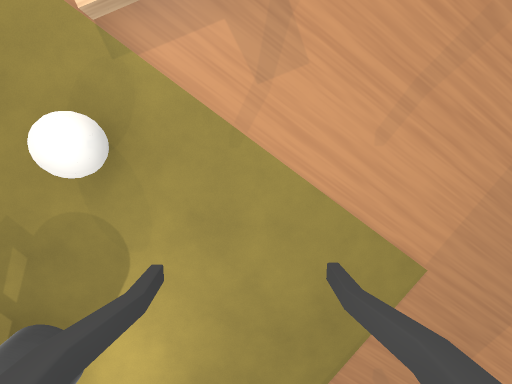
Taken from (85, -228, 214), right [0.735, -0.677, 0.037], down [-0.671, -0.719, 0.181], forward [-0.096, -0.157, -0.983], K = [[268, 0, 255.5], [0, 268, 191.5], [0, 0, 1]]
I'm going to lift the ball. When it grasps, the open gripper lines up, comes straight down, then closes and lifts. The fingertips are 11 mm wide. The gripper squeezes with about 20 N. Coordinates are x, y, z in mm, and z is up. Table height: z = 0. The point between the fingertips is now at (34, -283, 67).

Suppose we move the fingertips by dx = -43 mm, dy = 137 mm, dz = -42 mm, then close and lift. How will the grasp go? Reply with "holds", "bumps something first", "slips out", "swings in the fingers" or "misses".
holds
